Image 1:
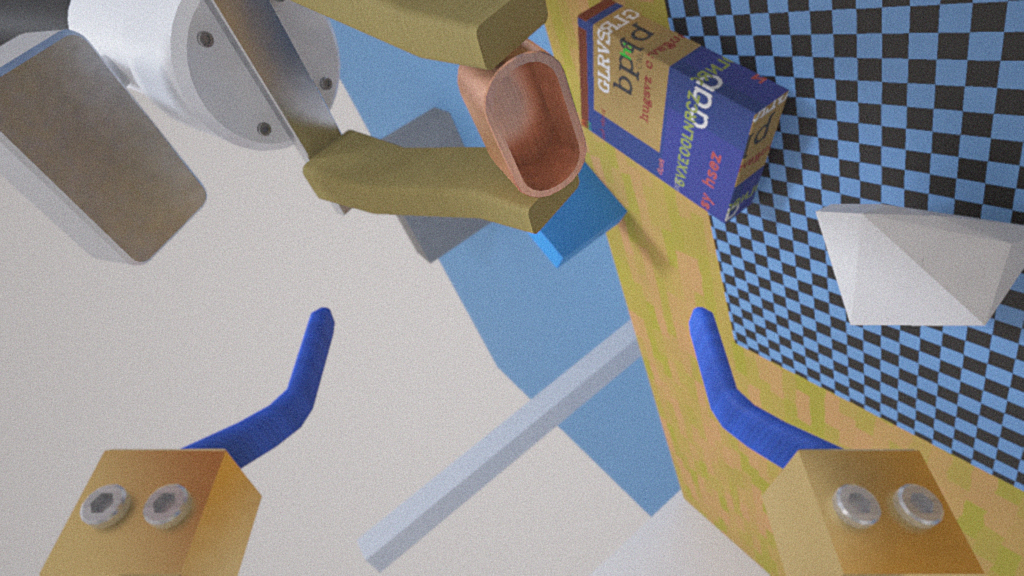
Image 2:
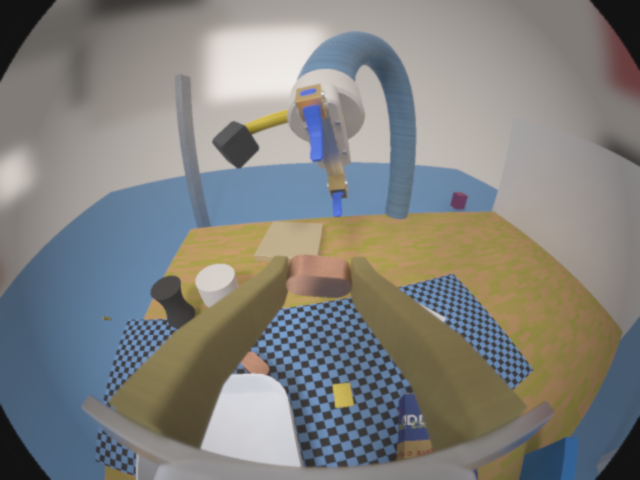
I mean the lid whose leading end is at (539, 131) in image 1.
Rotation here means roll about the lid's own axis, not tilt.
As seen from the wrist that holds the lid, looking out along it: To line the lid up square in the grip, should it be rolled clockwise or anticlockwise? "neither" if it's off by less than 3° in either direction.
anticlockwise
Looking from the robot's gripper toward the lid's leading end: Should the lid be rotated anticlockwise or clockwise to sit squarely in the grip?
anticlockwise
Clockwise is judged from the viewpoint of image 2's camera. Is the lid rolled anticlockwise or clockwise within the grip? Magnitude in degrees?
7° clockwise
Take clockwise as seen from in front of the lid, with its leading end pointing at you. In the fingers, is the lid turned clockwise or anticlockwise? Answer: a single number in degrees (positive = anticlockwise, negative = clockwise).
7
